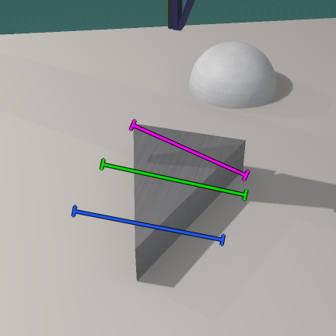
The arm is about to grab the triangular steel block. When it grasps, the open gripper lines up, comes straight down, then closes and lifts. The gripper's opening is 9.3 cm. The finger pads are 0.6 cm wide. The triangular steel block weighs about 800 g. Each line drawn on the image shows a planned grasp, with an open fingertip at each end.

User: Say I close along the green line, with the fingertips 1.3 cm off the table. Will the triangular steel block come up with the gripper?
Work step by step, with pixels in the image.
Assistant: Open fingertips: (102, 164) and (245, 195)
Way in: clear.
The fingers overlap it by 1.1 cm from their tips.
Width at the pads: 5.1 cm
Once gripped, the pads press on it about 20° from head-on.
Weight: about 800 g
Center of mass: (173, 180), 0.1 cm horizontally from the middle of where it's gripped
The pads can hold that.
Answer: Yes.
